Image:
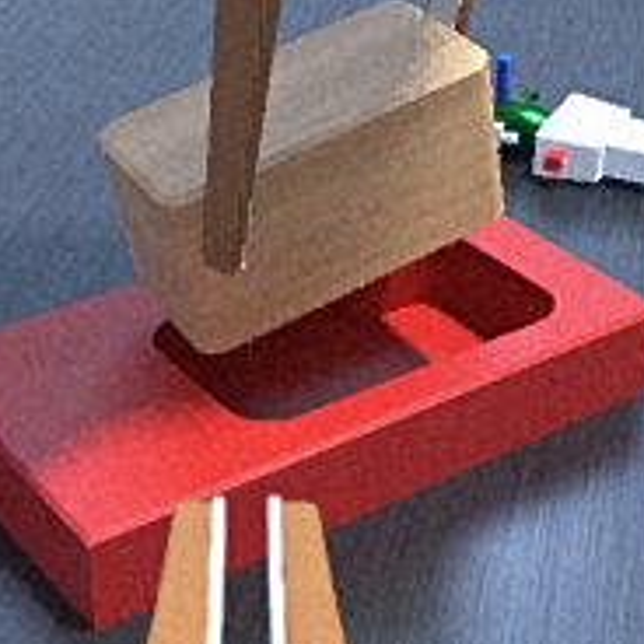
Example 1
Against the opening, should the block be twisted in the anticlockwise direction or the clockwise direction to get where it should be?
anticlockwise
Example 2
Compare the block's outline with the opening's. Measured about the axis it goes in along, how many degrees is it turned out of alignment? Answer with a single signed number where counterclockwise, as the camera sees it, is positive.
-7 degrees
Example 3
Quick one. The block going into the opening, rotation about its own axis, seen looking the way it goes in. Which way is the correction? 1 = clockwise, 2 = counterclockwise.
2
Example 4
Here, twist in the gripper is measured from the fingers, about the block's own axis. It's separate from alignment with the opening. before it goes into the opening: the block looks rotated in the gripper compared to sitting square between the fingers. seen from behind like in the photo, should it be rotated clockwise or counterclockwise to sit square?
counterclockwise
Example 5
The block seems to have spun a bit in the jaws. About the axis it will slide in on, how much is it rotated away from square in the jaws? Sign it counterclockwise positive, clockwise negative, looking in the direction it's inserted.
-30°
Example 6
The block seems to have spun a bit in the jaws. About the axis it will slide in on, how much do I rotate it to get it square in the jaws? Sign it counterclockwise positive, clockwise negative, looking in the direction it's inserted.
30°
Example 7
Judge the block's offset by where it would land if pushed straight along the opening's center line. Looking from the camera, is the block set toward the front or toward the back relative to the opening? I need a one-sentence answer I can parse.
It is set toward the back.
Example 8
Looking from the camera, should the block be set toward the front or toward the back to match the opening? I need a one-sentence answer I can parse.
It should be set toward the front.
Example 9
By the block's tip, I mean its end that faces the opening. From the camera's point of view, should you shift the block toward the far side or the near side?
The near side
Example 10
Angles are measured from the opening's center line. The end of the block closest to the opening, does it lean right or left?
It leans right.
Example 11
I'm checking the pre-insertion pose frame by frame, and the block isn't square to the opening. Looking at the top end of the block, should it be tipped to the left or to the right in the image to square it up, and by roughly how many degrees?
To the right, about 10°
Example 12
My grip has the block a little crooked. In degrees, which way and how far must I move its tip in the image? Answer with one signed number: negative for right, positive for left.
10°
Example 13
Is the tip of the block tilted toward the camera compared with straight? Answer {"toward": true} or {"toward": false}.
{"toward": false}
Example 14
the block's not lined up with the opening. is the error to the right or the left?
to the left
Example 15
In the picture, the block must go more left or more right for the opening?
More right
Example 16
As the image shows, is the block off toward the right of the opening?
No
